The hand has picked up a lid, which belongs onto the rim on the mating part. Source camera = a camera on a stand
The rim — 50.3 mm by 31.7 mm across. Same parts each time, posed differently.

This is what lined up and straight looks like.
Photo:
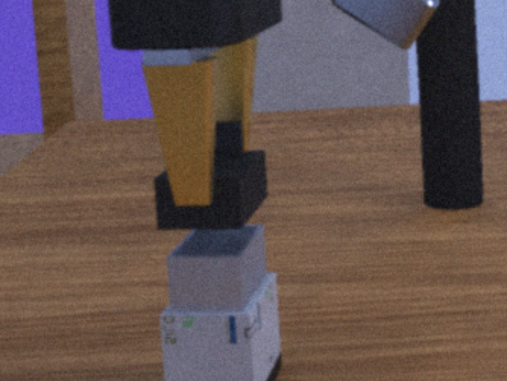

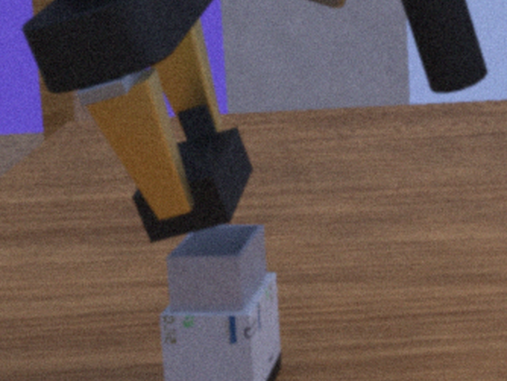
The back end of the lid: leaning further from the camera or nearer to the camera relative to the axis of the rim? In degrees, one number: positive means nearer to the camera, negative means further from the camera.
7.2

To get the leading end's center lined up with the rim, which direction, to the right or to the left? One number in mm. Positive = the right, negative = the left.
4.6

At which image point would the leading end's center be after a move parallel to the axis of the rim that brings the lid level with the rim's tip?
[206, 240]

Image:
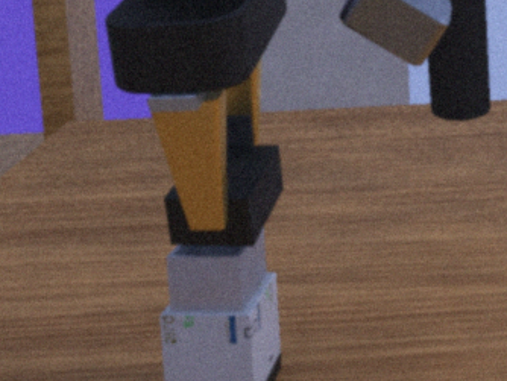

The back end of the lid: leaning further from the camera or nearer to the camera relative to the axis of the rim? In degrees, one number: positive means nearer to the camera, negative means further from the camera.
11.6

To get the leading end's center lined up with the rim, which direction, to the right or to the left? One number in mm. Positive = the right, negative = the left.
-6.2

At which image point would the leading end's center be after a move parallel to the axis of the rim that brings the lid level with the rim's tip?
[231, 240]

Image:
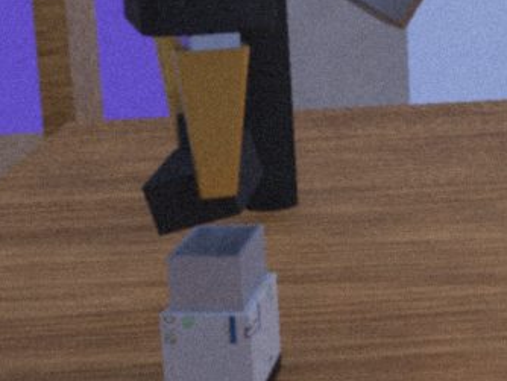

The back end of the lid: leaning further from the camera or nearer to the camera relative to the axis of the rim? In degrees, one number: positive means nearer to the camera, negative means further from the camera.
1.1

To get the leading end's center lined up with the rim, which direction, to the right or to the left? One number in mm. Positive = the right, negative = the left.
0.3

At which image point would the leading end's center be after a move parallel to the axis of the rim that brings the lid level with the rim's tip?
[216, 245]

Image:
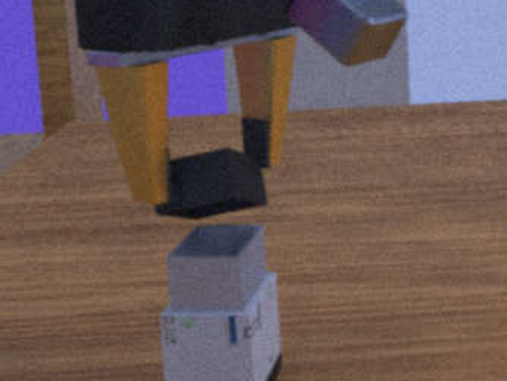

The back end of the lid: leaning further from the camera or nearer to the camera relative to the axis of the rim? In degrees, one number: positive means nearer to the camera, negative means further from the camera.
-20.0

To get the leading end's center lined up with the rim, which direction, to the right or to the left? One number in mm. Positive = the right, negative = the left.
0.2

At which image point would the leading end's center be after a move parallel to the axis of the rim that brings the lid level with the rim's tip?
[216, 234]
